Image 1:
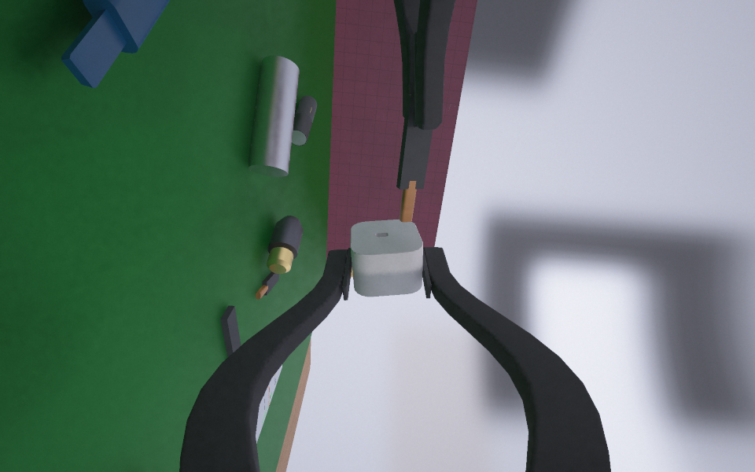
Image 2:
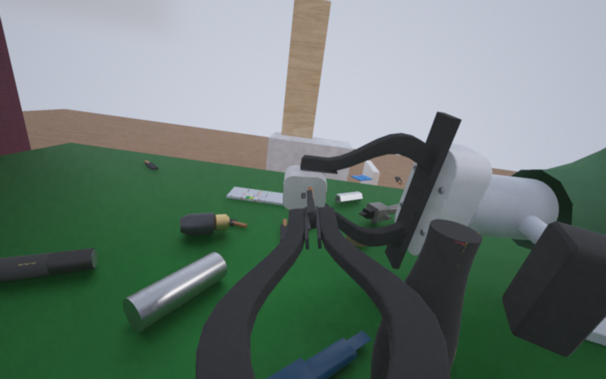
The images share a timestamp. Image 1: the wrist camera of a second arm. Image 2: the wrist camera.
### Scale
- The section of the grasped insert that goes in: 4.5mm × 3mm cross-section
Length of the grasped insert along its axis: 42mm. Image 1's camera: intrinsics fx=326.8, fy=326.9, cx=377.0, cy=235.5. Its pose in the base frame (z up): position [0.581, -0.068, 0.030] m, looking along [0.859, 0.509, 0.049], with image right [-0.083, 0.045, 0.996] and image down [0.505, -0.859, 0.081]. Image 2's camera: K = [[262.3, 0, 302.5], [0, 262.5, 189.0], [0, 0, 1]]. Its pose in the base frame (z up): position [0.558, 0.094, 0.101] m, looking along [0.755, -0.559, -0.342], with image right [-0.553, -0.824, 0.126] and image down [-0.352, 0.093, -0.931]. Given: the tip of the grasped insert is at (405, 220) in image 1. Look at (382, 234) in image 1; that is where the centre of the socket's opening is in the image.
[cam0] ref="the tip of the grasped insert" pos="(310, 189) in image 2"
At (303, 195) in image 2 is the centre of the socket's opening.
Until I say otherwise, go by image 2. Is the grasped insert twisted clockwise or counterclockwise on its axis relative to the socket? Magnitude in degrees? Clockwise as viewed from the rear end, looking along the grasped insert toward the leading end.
Hard to tell from this view: probably between 5° counterclockwise and 40° counterclockwise. A closer look or another angle would help.
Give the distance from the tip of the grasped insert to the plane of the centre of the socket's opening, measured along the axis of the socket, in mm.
6.9 mm
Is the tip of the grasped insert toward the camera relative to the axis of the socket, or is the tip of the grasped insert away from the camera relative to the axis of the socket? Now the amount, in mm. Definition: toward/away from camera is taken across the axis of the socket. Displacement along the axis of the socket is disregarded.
toward, 8.2 mm
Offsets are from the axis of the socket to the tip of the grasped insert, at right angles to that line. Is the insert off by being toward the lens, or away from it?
Toward the lens, 8.2 mm.
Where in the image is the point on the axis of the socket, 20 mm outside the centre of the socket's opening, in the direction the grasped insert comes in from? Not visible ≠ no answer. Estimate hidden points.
(303, 212)
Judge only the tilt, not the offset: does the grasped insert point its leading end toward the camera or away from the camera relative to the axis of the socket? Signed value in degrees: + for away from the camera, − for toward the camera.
8
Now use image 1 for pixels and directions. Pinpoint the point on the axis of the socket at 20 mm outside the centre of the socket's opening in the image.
(380, 184)
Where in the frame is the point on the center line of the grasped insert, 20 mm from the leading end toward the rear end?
(412, 166)
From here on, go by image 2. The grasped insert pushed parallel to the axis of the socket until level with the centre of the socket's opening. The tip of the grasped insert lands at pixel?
(309, 184)
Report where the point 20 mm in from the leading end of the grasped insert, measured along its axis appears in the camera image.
(310, 202)
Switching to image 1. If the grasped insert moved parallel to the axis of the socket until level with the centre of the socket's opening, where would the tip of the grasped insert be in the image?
(405, 237)
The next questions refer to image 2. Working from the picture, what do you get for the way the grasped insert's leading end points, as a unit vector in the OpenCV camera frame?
[0.00, -0.35, 0.94]
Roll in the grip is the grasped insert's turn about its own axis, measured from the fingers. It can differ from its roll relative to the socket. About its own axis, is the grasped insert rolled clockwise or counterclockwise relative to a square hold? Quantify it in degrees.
Hard to tell from this view: somewhere between 0° and 36° counterclockwise. A closer look or another angle would help.
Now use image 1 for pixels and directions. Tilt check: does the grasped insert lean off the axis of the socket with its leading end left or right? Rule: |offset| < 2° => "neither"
left
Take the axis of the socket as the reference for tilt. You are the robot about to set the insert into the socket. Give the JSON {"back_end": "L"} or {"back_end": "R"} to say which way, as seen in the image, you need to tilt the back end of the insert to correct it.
{"back_end": "L"}
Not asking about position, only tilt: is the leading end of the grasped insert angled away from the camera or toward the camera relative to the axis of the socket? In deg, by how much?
toward, 1°
